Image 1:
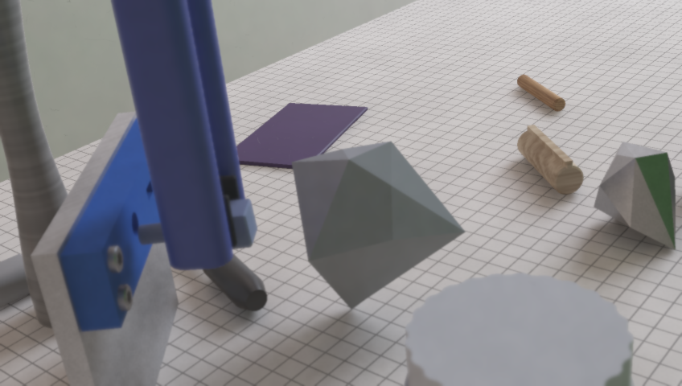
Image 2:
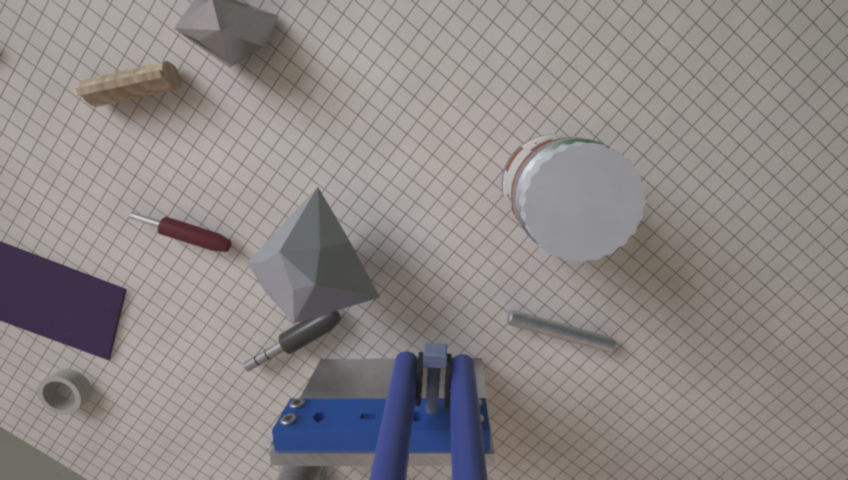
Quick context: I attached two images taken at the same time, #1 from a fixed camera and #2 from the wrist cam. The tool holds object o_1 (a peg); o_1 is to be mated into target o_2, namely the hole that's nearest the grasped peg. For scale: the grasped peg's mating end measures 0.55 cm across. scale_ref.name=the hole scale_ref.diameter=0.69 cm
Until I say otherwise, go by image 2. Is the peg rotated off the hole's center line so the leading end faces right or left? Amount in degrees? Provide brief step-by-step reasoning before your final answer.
Leading end at (431, 409)
30 mm back along its center line: (435, 350)
If it were straight, that would be at (429, 348)
The difference has a component of 5.6 px right
At about 2.38 px/mm, that's 5.6 / 2.38 = 2.4 mm
Its tail end leans asin(2.4 / 30) = 5° that way, so its leading end points left
So: 5° left
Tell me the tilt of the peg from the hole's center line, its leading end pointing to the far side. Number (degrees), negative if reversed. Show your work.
If it were straight, the peg would be seen about 54° from end-on
It's seen about 50° from end-on
Its tail end leans 54 - 50 = 4° to the near side, so its leading end points to the far side
So: 4
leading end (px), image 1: (141, 235)
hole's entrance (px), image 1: (135, 224)
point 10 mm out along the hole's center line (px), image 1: (170, 220)
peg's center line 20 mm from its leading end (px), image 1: (212, 226)
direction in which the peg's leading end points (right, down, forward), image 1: [-0.98, 0.12, 0.14]
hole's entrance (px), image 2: (417, 416)
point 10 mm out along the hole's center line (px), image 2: (416, 396)
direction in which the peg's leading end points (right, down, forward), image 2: [-0.05, 0.95, 0.32]
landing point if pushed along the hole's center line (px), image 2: (431, 415)
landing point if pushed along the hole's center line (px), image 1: (130, 236)
